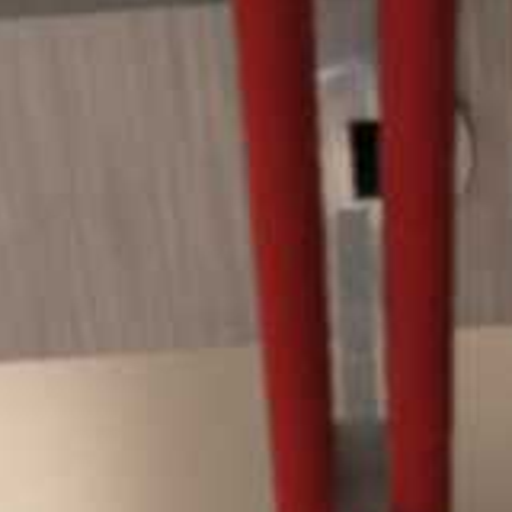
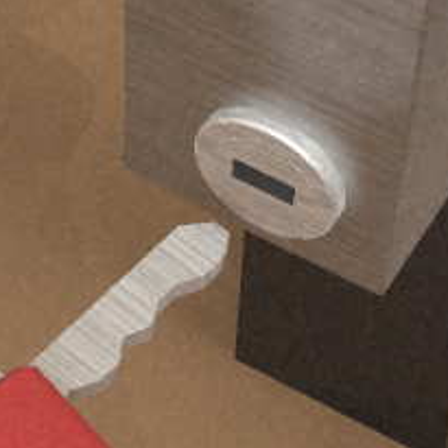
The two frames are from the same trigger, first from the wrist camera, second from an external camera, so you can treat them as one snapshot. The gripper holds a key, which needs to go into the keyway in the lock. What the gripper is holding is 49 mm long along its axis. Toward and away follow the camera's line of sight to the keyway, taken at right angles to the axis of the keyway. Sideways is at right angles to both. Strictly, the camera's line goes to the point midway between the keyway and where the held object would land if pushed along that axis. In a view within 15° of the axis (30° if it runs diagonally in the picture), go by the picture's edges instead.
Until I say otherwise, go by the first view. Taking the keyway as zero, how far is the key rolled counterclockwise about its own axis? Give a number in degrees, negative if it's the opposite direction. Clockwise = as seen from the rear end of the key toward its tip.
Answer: -3
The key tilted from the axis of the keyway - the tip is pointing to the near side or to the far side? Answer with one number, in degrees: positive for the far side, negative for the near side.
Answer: -10
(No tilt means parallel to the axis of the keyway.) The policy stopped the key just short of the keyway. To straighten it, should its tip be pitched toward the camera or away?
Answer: Its tip should be pitched away from the camera.
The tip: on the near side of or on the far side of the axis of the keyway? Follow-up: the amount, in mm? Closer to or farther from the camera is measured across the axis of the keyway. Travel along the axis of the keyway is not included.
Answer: 0 mm
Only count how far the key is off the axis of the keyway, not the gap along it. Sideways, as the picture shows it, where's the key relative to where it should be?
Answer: Too far left
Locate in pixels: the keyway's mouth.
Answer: x=370, y=159
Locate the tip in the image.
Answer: x=352, y=218
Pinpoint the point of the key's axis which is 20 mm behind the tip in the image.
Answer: x=358, y=387
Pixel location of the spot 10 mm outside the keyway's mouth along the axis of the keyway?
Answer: x=373, y=219
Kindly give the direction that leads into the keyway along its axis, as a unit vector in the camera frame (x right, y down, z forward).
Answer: [-0.03, -0.58, 0.81]
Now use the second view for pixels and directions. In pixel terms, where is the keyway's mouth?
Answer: x=263, y=181
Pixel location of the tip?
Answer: x=221, y=234
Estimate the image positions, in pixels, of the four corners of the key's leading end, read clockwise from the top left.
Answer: x=214, y=222, x=229, y=233, x=227, y=246, x=212, y=235
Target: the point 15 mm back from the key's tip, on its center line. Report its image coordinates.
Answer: x=129, y=320
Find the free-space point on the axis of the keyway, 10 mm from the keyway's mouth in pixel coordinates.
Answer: x=218, y=243
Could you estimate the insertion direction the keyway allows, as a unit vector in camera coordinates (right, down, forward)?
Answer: [0.51, -0.70, 0.50]
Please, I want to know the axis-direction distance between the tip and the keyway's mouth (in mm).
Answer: 10
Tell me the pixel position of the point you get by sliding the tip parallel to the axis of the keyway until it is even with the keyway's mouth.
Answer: x=265, y=173
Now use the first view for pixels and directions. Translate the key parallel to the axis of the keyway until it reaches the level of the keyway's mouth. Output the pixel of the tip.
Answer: x=350, y=158
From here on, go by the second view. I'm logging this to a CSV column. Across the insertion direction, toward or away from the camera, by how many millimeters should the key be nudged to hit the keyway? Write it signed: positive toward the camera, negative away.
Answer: -2
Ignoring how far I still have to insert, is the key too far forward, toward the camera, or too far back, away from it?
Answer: It's too far forward.
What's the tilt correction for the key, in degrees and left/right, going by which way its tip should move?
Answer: 9° left
